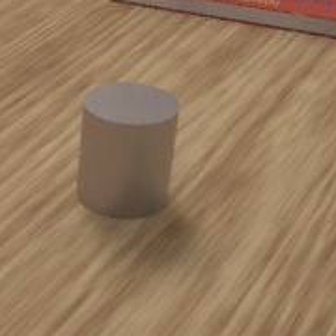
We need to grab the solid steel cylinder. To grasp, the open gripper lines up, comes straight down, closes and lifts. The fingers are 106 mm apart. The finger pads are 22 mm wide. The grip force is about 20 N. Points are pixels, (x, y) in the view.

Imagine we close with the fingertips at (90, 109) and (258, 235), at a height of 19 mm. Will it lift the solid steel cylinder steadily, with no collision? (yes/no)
yes
